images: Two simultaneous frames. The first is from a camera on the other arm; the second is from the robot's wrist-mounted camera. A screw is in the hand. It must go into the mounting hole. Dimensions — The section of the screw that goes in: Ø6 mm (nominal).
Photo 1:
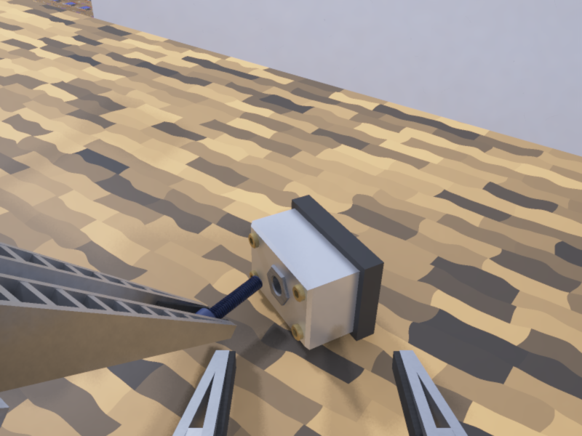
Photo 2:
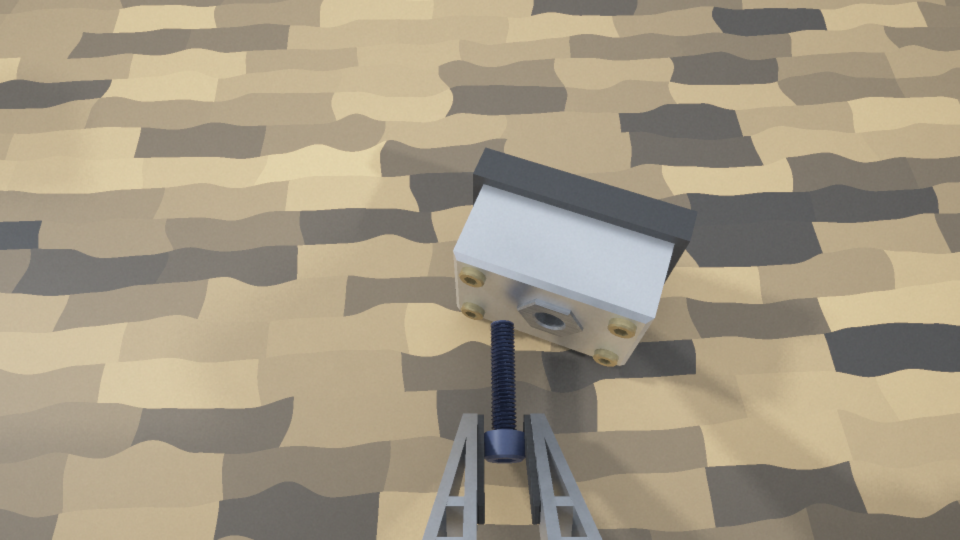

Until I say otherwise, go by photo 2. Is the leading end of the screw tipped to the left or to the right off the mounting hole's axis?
Left
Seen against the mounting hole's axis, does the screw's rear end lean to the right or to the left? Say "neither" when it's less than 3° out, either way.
Right
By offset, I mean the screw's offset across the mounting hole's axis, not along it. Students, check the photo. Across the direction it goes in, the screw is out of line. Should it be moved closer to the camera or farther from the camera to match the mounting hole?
Closer
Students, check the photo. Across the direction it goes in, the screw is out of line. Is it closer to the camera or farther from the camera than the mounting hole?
Farther
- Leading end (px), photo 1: [257, 281]
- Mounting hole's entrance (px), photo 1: [276, 285]
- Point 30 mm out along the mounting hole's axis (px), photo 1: [203, 311]
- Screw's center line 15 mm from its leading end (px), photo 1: [231, 301]
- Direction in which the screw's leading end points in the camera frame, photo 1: [0.64, -0.44, 0.63]
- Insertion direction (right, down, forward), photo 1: [0.87, -0.26, 0.42]
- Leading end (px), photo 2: [502, 324]
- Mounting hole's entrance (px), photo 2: [548, 321]
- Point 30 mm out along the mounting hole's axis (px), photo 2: [506, 440]
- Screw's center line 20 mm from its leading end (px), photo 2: [503, 404]
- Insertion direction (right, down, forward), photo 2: [0.35, -0.83, 0.44]
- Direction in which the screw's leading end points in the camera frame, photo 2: [0.00, -0.90, 0.44]
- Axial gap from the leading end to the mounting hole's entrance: 2.7 mm
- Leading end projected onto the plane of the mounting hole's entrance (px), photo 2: [505, 314]
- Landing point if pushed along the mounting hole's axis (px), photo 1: [263, 279]
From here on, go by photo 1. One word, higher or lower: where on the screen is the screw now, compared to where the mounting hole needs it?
higher
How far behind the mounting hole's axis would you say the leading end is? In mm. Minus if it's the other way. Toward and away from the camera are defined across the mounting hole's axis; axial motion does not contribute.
10.9
